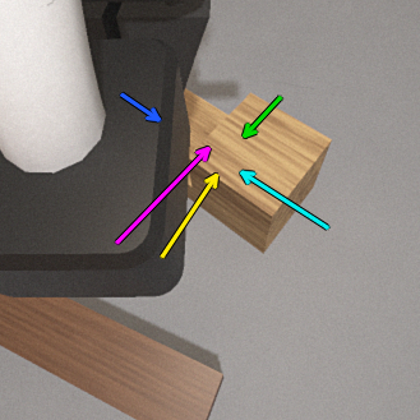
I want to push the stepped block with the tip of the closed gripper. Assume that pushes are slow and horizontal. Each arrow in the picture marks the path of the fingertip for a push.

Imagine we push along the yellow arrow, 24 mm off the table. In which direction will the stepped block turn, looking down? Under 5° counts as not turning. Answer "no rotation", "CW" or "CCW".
no rotation
